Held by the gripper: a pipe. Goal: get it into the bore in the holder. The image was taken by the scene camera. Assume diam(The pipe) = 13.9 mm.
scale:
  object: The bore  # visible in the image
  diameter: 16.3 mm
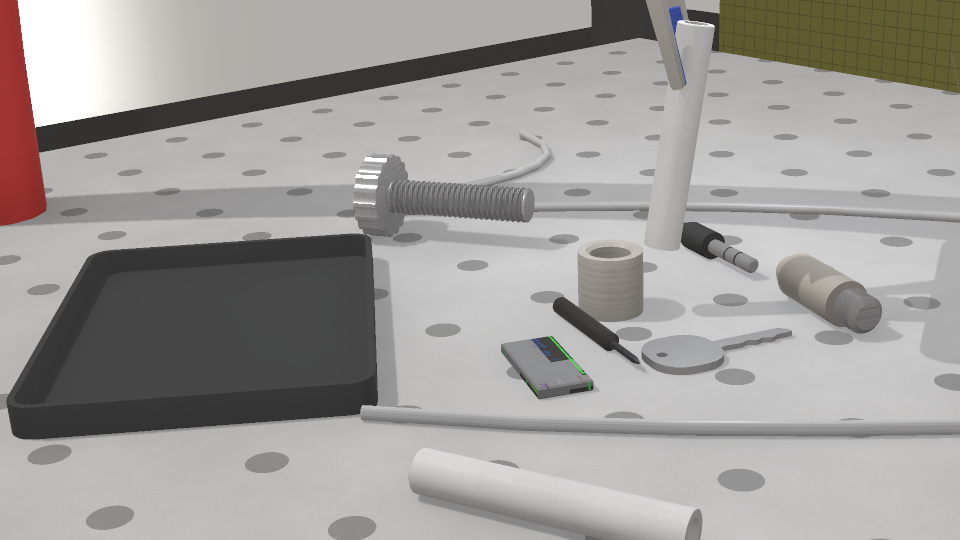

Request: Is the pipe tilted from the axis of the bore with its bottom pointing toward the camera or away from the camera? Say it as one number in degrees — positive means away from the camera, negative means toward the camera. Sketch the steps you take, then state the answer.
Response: If it were straight, the pipe would be seen about 71° from end-on
It's seen about 75° from end-on
Its tail end leans 75 - 71 = 4° away from the camera, so its bottom points toward the camera
Answer: -4
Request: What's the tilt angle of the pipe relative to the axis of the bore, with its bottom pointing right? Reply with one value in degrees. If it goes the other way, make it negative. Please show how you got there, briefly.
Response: Bottom at [661, 245]
50 mm back along its center line: [681, 118]
If it were straight, that would be at [662, 119]
The difference has a component of 19.5 px right
At about 2.7 px/mm, that's 19.5 / 2.7 = 7.2 mm
Its tail end leans asin(7.2 / 50) = 8° that way, so its bottom points left
Answer: -8
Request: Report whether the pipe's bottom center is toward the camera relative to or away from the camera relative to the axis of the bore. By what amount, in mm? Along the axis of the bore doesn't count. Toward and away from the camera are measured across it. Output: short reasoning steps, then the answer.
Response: Bottom at [661, 245], bore at [610, 250]
Gap along the axis ≈ 2.1 mm
Pushed straight in, it lands at [661, 250]
Its miss has a component of 0.8 px toward the camera
Scale that way ≈ 0.85 px/mm
Offset = 0.8 / 0.85 = 0.9 mm
Answer: Toward, 0.9 mm
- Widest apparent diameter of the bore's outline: 42 px
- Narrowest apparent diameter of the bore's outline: 14 px
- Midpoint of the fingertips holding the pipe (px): [685, 80]
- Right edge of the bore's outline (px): [631, 249]
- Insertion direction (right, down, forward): [0.05, 0.94, 0.34]
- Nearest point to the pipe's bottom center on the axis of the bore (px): [610, 244]
